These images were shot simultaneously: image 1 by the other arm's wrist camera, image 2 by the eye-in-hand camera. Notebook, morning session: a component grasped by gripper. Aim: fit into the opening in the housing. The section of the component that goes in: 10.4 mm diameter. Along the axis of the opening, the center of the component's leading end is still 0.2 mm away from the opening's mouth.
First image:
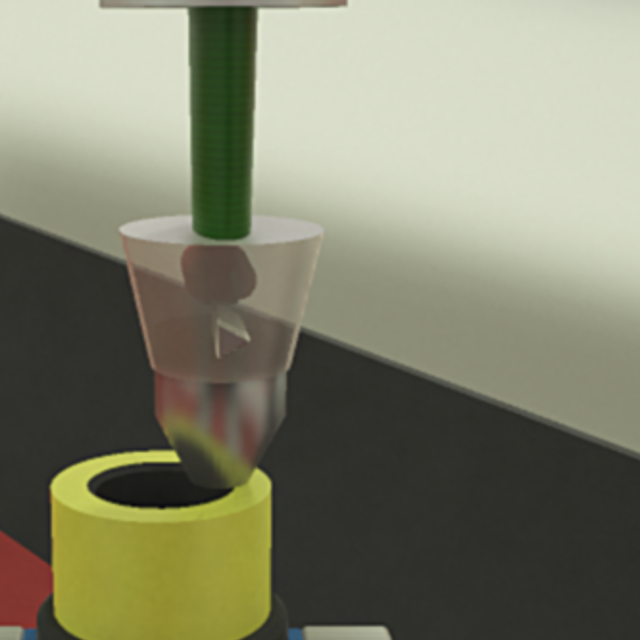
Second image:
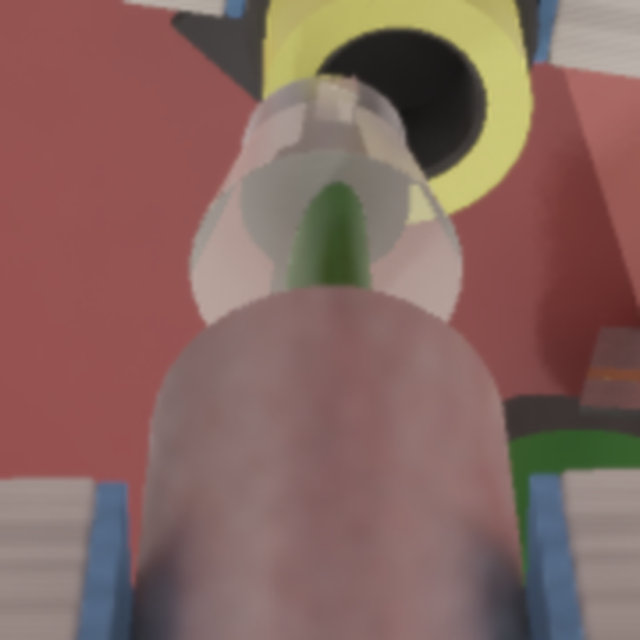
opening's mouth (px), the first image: (161, 483)
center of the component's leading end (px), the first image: (219, 478)
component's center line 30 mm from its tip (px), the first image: (222, 103)
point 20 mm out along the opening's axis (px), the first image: (159, 238)
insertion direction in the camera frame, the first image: [0.01, 0.97, 0.23]
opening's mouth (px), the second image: (397, 107)
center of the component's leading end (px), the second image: (324, 108)
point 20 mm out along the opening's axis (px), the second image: (408, 270)
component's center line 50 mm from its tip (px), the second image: (330, 599)
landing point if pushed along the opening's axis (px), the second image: (324, 106)
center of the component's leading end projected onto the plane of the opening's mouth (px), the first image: (219, 480)
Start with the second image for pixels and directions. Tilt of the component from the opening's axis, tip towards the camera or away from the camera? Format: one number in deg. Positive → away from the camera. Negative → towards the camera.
1
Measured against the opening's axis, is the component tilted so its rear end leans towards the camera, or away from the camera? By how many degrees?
towards, 1°
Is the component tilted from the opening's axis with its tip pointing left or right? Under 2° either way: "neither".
neither
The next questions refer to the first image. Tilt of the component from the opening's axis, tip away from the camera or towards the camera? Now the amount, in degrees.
away, 1°
